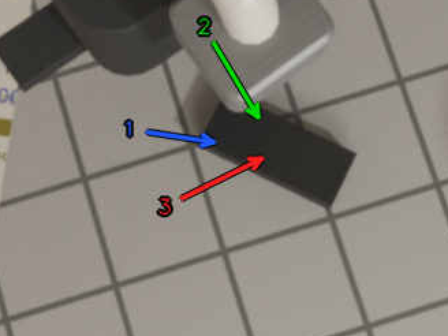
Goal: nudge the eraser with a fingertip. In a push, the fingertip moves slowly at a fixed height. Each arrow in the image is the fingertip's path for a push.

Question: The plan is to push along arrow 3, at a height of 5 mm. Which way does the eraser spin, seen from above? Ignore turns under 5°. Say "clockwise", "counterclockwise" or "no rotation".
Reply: clockwise
